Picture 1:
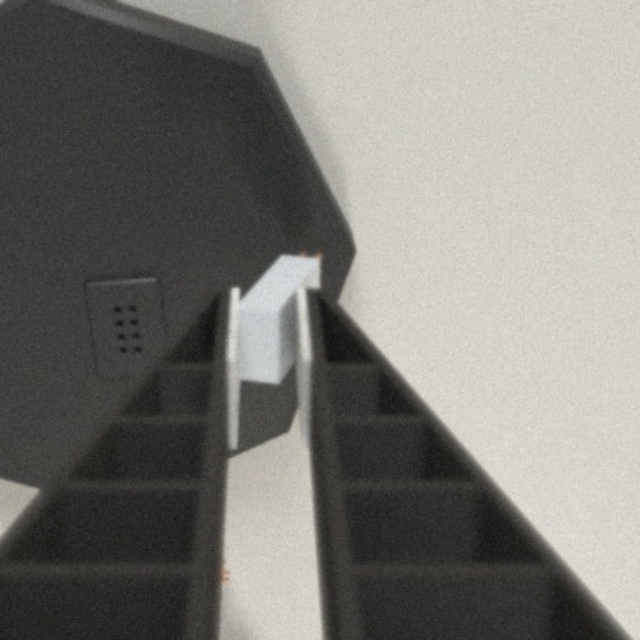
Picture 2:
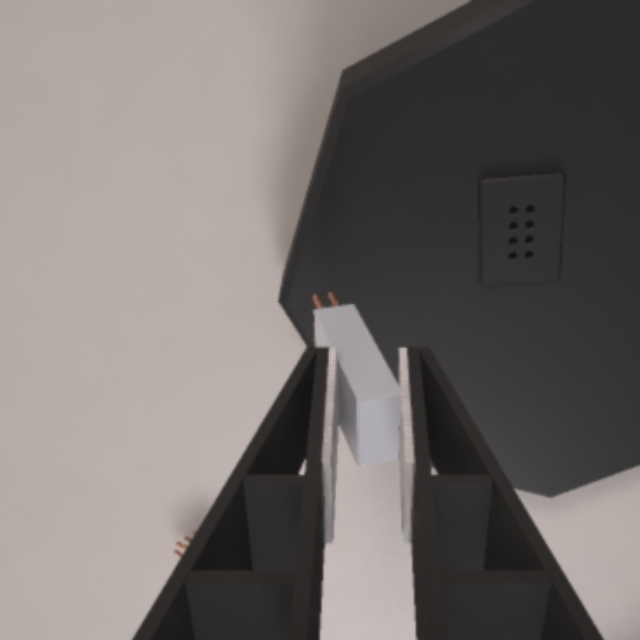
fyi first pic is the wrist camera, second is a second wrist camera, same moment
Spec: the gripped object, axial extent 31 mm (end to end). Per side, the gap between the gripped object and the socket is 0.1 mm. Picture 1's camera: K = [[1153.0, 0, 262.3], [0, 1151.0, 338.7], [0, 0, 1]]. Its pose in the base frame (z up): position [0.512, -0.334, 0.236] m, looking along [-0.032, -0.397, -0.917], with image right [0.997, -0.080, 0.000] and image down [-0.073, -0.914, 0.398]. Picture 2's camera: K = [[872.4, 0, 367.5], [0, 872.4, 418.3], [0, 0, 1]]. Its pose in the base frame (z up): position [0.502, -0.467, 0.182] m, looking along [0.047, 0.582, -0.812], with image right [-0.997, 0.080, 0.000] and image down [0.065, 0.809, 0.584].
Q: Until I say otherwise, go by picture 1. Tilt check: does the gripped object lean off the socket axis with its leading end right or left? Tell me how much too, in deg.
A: 16° right

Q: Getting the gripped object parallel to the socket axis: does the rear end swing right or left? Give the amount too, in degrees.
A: 16° right

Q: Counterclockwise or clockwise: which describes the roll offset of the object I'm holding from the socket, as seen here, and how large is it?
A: Clockwise, 5°.

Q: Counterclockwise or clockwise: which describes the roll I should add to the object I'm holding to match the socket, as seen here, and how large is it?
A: Counterclockwise, 5°.

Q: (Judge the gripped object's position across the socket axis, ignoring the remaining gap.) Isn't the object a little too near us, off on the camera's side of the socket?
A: Yes

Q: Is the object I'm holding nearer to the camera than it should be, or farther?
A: It's nearer than it should be.

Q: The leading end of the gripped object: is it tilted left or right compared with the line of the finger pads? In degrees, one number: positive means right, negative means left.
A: 16
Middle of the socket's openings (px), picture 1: (127, 330)
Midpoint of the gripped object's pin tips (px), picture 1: (310, 277)
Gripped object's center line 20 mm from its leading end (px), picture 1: (277, 319)
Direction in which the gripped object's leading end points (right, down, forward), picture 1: [0.28, -0.36, 0.89]
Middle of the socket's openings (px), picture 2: (521, 233)
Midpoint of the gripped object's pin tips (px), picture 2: (324, 317)
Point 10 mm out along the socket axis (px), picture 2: (531, 261)
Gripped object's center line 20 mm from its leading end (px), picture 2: (358, 386)
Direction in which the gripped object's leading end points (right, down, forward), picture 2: [-0.28, -0.58, 0.76]
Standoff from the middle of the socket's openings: 5.7 mm
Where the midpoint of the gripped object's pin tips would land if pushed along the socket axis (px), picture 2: (325, 300)
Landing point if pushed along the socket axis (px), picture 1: (309, 265)
